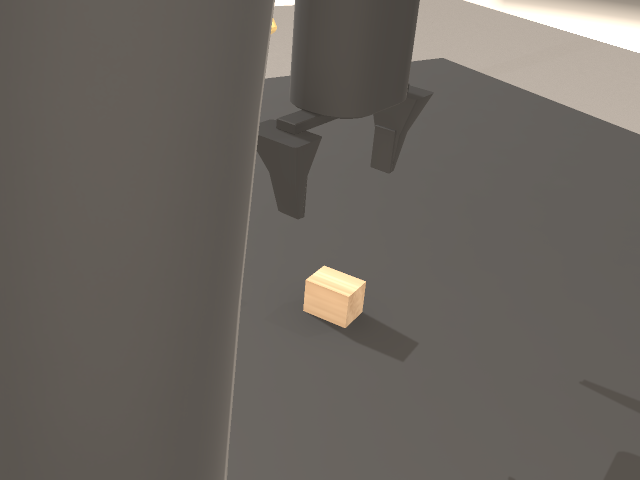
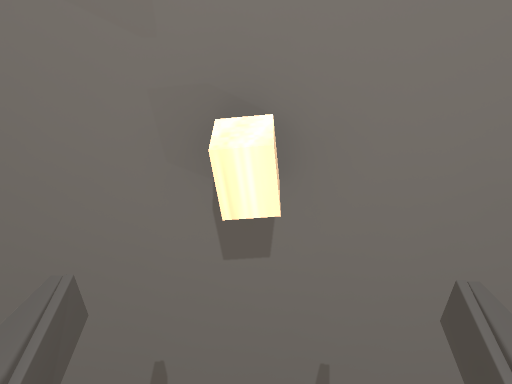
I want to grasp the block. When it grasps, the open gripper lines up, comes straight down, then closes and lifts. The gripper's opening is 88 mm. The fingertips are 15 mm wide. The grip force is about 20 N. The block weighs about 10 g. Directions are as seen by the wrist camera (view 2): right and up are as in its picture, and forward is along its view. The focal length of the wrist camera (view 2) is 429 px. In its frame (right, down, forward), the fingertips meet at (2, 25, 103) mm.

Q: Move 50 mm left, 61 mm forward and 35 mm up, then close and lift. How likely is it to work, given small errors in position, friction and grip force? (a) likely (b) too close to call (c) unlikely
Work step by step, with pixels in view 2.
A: Open fingertips: (18, 166) and (245, 168)
Their height above the table: 13 mm
Way in: a finger hits the block at (249, 167).
Answer: c
